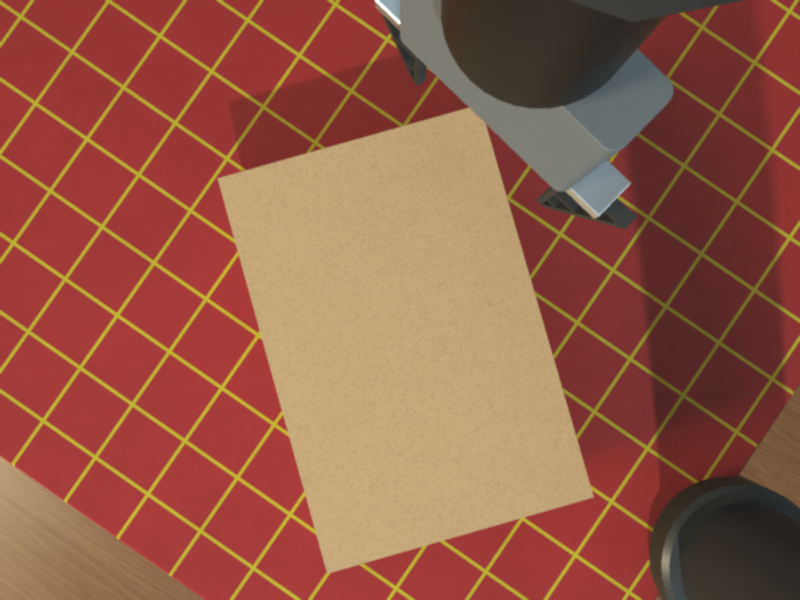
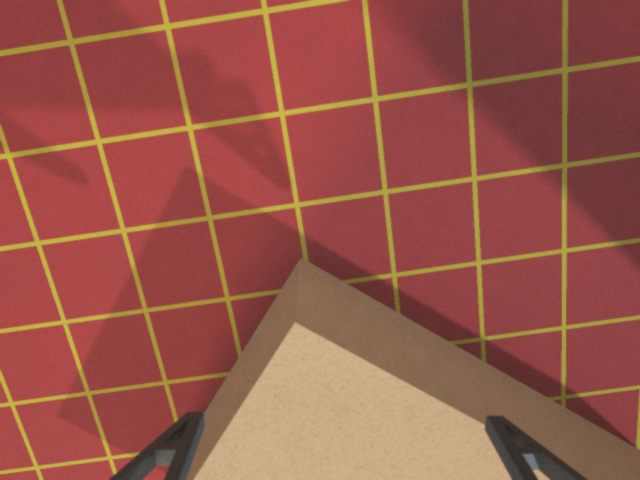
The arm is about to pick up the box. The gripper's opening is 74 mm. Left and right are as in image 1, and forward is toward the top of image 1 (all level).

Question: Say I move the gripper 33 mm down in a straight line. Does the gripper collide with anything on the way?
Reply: No.
